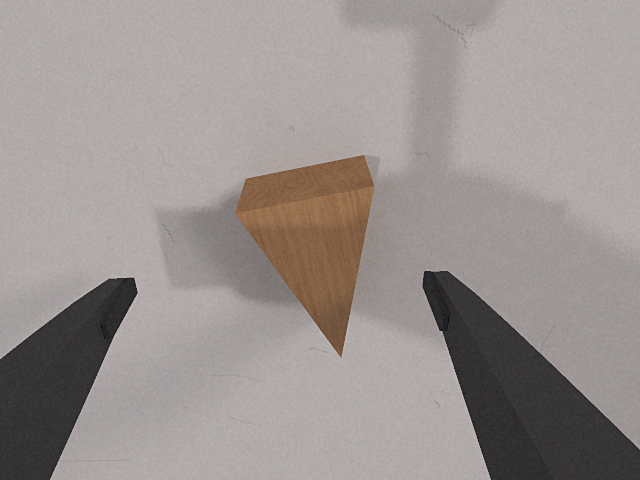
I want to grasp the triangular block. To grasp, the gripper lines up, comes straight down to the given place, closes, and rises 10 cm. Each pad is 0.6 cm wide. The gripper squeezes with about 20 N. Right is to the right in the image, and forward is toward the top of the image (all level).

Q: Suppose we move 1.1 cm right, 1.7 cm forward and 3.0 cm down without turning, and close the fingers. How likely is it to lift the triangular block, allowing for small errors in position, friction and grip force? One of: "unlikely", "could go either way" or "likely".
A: likely

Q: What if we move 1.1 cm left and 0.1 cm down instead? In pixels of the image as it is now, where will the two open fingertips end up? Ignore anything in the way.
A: [102, 283] and [387, 276]
